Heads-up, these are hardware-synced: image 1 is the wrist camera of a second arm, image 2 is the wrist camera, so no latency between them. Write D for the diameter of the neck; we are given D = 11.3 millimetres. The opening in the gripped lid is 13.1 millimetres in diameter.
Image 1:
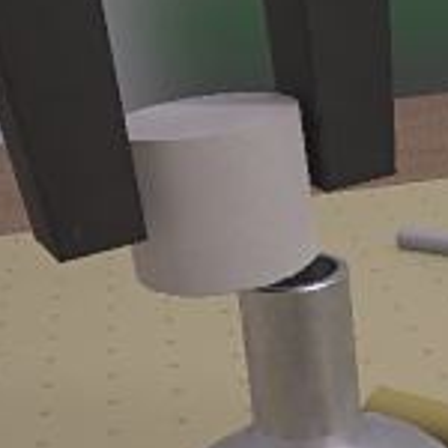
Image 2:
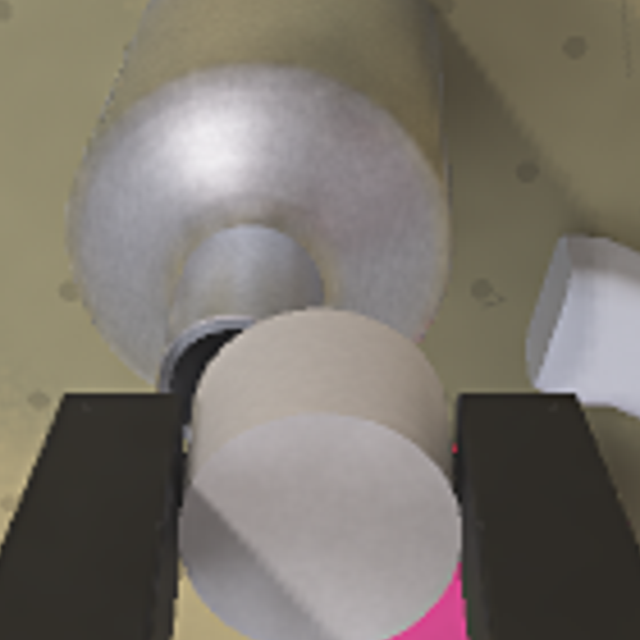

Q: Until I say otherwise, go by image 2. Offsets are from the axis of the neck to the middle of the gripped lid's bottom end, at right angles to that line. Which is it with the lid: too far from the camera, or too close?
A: Too far from the camera, 1 mm.
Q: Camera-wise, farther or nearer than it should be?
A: Farther
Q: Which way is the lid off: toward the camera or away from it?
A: Away from the camera, 1 mm.
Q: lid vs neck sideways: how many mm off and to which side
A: 6 mm, right
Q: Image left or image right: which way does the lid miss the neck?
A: Image right
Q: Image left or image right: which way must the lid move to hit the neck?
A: Image left
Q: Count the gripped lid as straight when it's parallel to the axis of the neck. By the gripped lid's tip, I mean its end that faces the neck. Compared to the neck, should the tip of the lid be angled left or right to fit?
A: Right.
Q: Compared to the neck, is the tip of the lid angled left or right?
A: Left.
